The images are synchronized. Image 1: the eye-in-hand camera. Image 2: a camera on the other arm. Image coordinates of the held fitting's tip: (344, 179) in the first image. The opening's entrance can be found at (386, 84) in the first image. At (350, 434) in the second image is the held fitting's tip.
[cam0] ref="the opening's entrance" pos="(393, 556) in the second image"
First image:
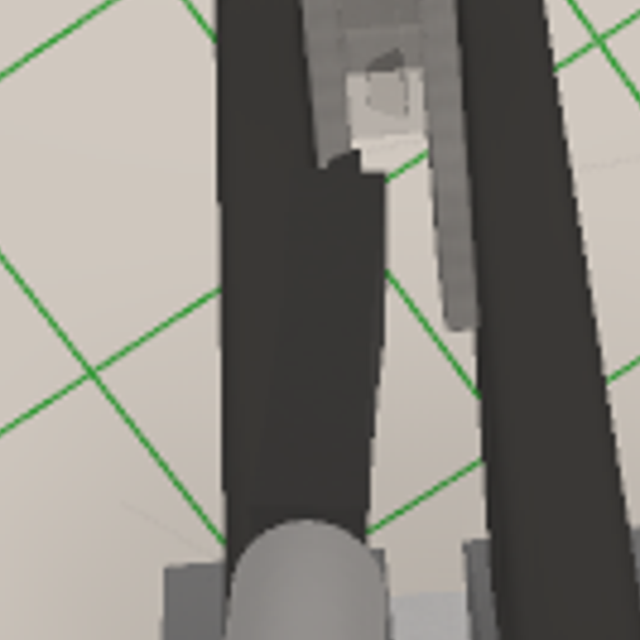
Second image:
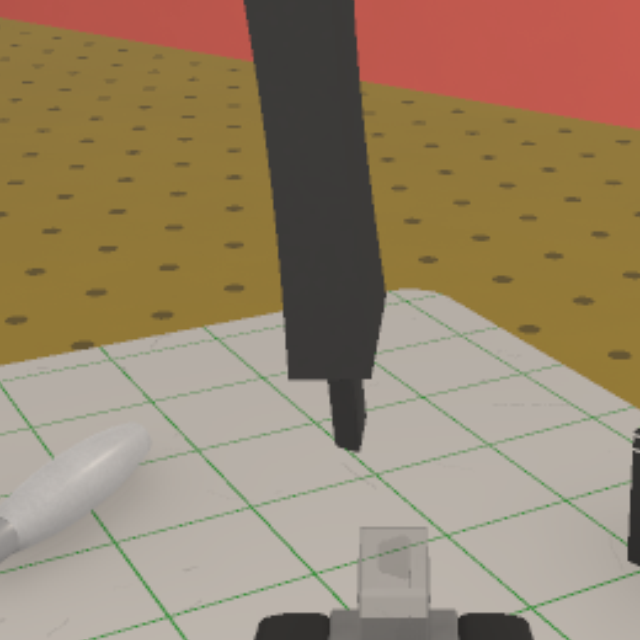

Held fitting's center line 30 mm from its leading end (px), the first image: (316, 502)
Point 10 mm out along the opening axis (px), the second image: (393, 438)
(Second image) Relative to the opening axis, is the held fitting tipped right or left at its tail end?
Left
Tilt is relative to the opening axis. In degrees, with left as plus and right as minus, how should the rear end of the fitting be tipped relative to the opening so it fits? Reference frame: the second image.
-4.5°
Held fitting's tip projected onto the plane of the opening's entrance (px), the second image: (352, 558)
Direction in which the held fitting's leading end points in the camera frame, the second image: [0.08, 0.91, 0.41]
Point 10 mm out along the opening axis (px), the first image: (395, 166)
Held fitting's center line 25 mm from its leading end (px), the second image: (312, 90)
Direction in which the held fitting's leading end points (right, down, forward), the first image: [0.07, -0.43, 0.90]
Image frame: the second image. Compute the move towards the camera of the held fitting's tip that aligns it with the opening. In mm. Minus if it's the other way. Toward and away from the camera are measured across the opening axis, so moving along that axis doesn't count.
0
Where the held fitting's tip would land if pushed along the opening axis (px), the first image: (338, 92)
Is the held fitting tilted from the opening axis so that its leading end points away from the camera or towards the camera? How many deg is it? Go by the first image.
Towards, 0.2 degrees
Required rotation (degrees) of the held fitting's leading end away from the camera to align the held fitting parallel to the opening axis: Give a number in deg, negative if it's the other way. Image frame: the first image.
0.2
